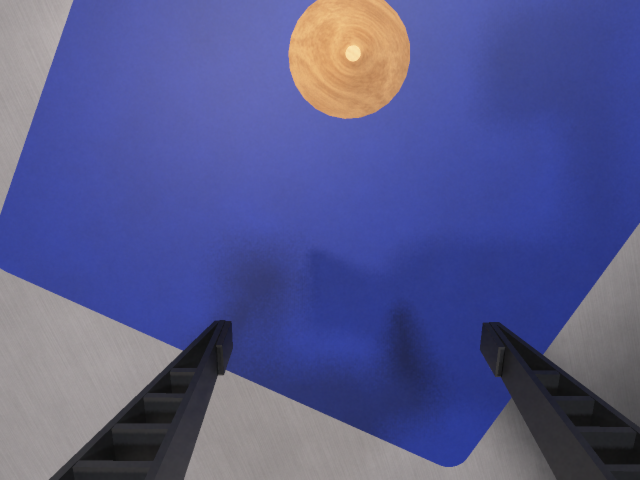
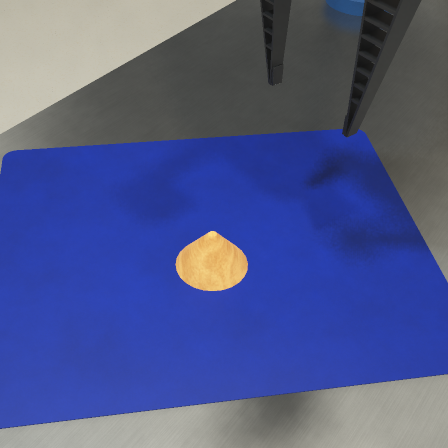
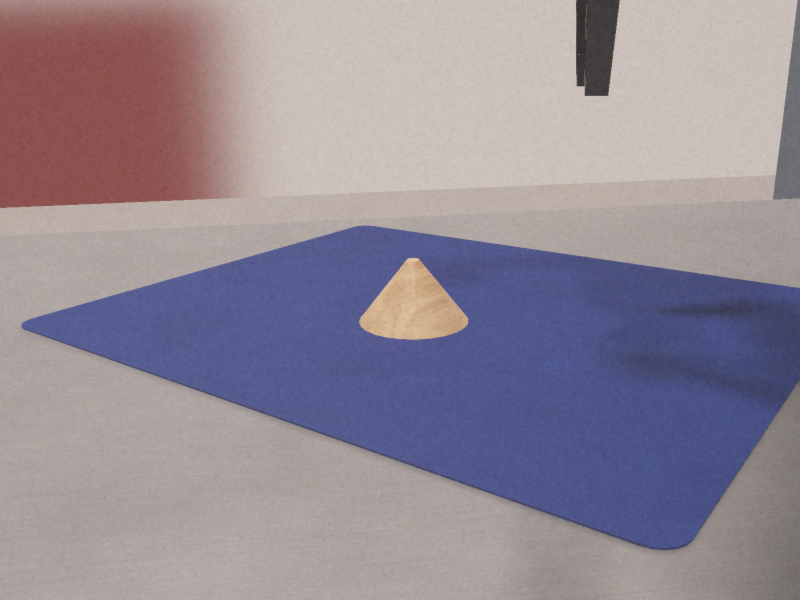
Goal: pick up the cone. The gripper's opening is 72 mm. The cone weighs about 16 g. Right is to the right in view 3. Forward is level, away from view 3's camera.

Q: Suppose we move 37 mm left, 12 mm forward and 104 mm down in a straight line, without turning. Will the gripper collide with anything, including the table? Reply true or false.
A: false
